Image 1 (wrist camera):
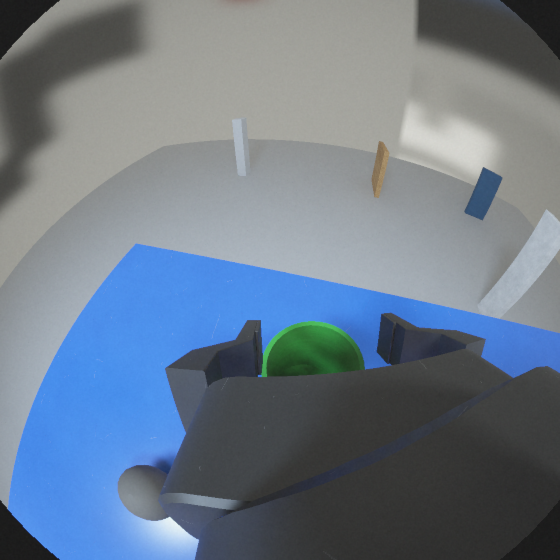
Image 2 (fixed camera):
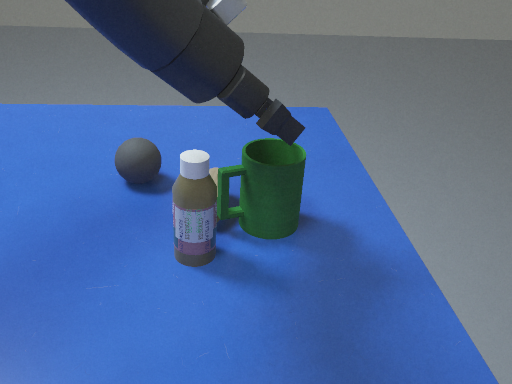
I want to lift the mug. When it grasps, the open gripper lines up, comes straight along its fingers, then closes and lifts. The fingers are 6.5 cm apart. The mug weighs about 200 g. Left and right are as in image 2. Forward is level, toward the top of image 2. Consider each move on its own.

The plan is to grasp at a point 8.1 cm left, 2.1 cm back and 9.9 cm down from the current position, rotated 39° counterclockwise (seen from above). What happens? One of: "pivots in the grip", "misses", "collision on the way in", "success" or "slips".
collision on the way in

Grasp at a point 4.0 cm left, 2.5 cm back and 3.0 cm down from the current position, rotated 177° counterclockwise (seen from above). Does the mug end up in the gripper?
No.

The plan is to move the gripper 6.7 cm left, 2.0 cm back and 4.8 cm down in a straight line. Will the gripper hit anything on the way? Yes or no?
Yes
